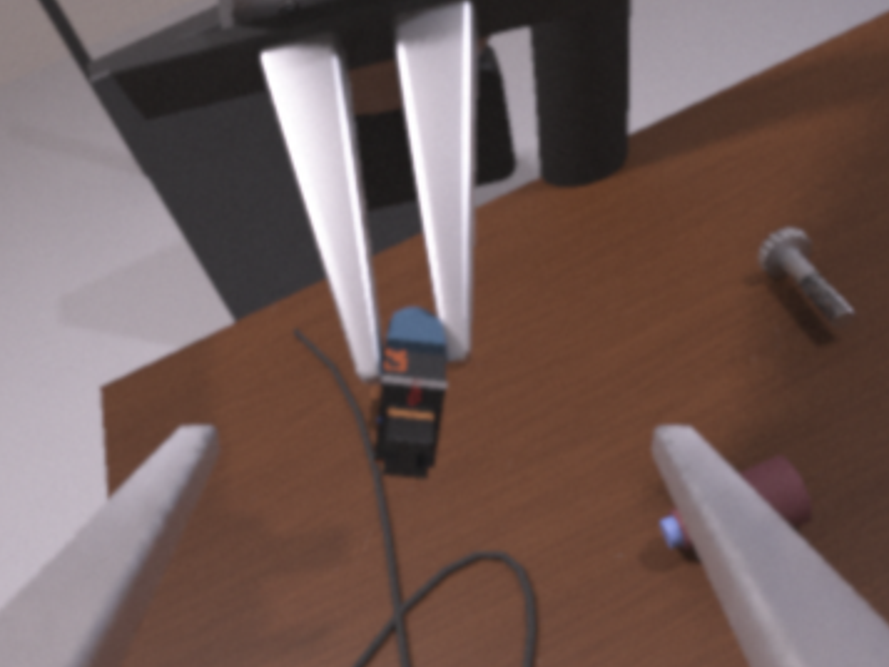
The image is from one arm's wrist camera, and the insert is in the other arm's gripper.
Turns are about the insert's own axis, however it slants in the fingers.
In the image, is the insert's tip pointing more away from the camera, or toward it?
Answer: Toward

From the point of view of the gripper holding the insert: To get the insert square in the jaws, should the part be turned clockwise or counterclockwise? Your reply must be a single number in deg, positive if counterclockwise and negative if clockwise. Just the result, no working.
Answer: -20

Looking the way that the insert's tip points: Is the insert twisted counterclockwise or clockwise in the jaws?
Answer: Counterclockwise

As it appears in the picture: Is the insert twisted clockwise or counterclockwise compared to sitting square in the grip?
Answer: Clockwise
